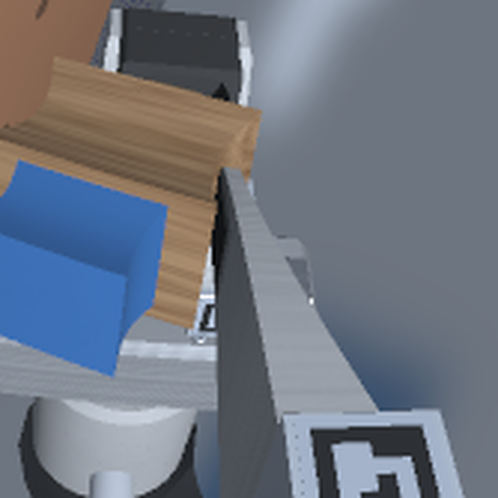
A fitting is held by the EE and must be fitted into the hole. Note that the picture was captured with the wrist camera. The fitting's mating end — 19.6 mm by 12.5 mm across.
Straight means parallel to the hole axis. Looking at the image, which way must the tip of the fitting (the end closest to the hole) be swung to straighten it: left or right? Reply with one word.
left

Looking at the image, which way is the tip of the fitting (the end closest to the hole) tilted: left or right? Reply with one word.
right

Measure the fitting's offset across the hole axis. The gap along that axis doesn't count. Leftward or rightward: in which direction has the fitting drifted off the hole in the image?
Leftward

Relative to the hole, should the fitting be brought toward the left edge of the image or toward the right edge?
It should be brought toward the right edge.

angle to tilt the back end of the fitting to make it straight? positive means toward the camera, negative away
-3.1°

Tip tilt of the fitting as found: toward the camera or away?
As found, the tip is tilted 3.1° away from the camera.

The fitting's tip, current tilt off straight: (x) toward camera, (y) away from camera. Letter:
y
